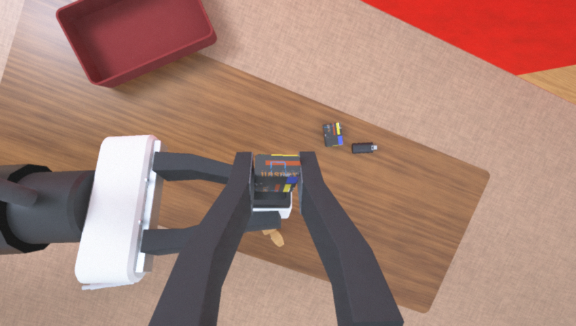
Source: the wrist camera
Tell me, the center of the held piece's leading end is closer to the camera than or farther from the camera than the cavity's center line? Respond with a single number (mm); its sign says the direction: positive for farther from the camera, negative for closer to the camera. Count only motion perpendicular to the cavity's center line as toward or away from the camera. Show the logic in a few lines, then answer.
Leading end at x=274, y=182, cavity at x=268, y=190
Gap along the axis ≈ 29.5 mm
Pushed straight in, it lands at x=273, y=194
Its miss has a component of 3.8 px closer to the camera
Scale that way ≈ 1.33 px/mm
Offset = 3.8 / 1.33 = 2.9 mm
Final answer: -2.9
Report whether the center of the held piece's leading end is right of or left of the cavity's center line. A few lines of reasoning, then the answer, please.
Leading end at x=274, y=182, cavity at x=268, y=190
Gap along the axis ≈ 29.5 mm
Pushed straight in, it lands at x=273, y=194
Its miss has a component of 5.1 px right
Scale that way ≈ 1.38 px/mm
Offset = 5.1 / 1.38 = 3.7 mm
Final answer: right
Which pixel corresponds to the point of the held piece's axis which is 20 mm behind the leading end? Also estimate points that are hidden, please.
x=276, y=172
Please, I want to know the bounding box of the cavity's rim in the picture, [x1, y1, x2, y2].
[250, 181, 286, 199]
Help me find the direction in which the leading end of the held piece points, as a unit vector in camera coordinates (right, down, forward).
[-0.10, 0.36, 0.93]
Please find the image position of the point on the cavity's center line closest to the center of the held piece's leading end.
x=268, y=177
